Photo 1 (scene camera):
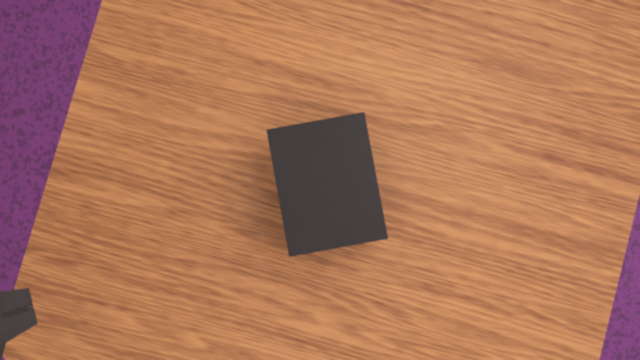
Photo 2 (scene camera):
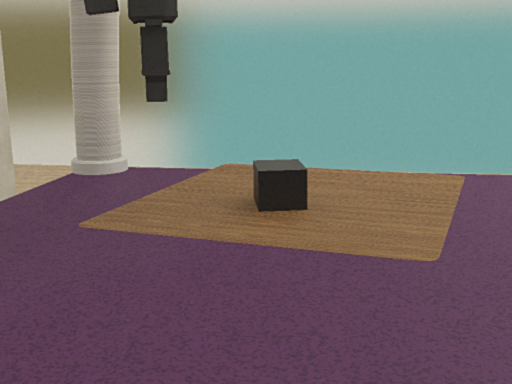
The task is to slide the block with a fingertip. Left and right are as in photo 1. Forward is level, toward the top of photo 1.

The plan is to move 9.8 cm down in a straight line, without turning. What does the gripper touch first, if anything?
Nothing
